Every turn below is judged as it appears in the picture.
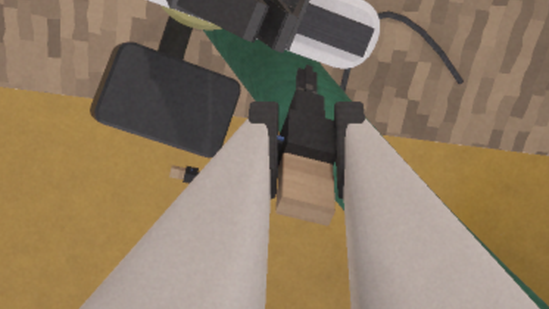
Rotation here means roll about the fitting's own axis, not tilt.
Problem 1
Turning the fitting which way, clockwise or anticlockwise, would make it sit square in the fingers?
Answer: Anticlockwise
